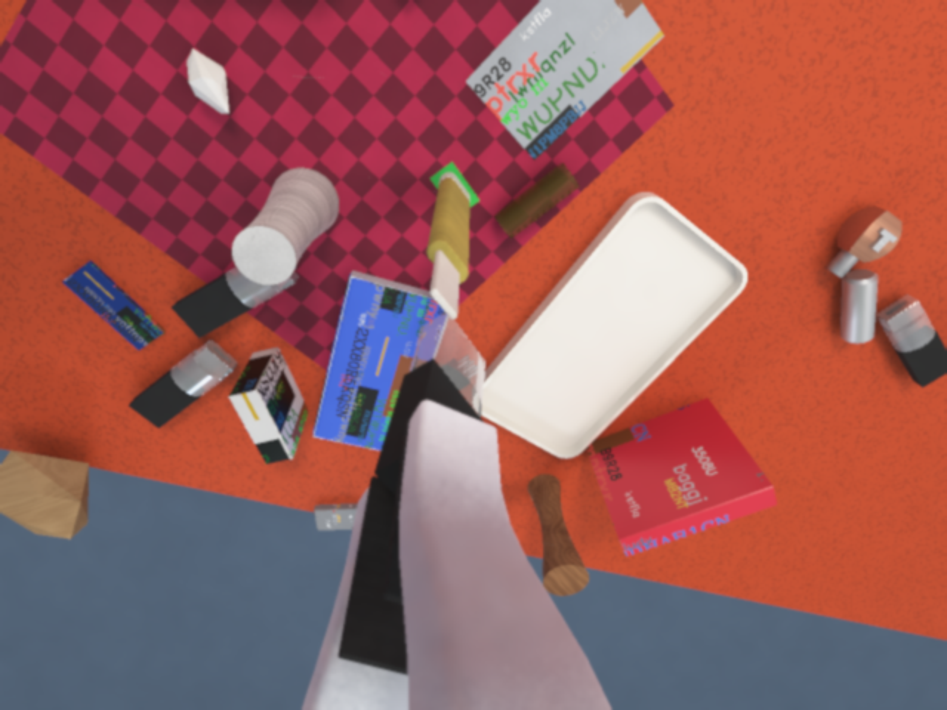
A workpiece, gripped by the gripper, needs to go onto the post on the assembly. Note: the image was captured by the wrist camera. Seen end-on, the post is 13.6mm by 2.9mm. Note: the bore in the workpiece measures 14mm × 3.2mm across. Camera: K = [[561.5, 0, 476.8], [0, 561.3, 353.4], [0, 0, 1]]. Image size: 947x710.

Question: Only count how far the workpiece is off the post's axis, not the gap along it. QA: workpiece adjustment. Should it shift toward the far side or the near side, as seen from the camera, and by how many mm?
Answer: Near side, 2 mm
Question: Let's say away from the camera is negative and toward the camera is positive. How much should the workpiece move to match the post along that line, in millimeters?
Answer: +2 mm
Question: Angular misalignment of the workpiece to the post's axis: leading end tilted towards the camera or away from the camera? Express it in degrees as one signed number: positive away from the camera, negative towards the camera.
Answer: 4
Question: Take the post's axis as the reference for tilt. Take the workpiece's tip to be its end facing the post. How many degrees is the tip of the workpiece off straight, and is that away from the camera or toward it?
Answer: 4°, away from the camera
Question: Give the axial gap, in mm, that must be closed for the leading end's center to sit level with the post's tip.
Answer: 22 mm
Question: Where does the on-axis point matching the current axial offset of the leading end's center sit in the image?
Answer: (440, 338)
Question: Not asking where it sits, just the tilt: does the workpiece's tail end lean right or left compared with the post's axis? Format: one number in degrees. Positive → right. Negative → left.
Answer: -3
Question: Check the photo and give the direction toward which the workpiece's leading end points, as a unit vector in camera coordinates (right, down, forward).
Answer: [0.04, -0.47, 0.88]
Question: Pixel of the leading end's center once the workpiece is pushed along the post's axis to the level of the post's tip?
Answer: (455, 311)
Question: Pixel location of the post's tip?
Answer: (443, 305)
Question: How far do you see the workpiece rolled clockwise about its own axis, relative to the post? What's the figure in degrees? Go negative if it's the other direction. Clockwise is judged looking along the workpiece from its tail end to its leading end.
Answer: 1
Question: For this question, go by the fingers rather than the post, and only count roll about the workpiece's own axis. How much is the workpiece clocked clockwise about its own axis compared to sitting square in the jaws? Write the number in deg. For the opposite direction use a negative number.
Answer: 27
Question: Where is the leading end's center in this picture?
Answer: (453, 344)
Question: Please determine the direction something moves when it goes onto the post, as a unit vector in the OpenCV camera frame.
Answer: [-0.01, -0.54, 0.84]
